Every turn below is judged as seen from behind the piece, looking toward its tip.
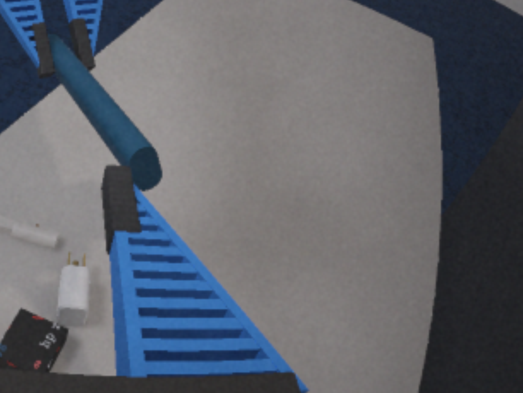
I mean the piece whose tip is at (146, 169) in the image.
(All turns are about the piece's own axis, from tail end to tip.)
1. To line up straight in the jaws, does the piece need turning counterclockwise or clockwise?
counterclockwise
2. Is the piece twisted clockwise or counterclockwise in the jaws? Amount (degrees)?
clockwise, 21°
